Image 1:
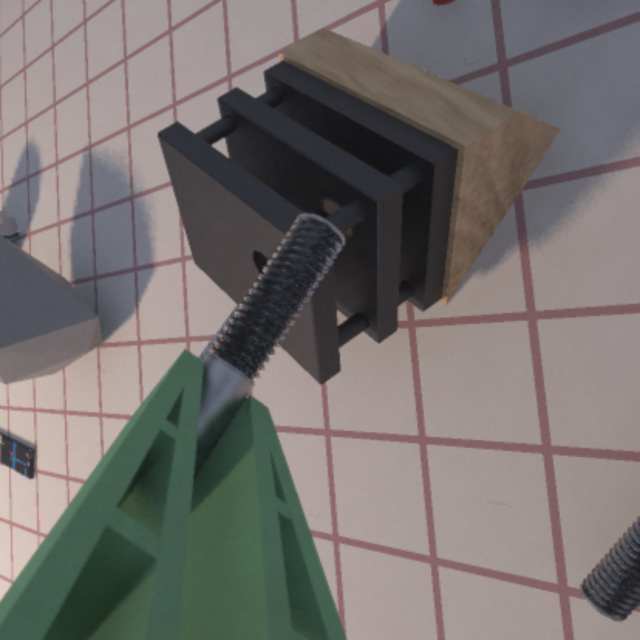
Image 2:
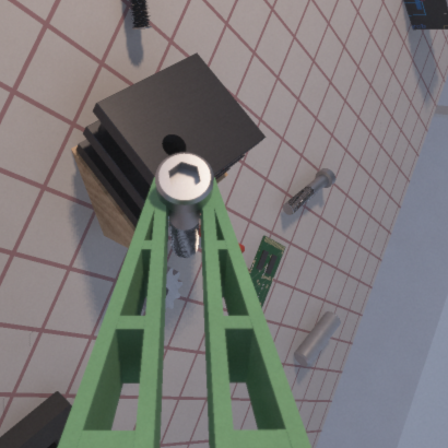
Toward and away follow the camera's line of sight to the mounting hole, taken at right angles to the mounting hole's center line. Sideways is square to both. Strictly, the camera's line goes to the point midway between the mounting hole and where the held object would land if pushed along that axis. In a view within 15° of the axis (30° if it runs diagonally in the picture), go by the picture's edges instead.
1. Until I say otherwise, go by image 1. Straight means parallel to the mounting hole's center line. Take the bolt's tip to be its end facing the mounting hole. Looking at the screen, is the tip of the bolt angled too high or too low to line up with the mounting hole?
Too high

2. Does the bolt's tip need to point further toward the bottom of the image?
Yes

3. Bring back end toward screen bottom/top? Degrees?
Toward screen top, 22°

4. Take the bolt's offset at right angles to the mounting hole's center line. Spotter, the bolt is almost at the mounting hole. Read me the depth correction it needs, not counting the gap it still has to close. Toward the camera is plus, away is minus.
-43.3 mm

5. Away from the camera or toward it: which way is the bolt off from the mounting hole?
toward

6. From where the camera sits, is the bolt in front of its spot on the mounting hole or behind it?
in front

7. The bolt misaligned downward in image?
No

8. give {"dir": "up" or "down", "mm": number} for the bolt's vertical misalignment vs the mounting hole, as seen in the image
{"dir": "up", "mm": 0.8}

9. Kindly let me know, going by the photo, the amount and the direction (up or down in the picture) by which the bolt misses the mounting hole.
Up, 0.8 mm
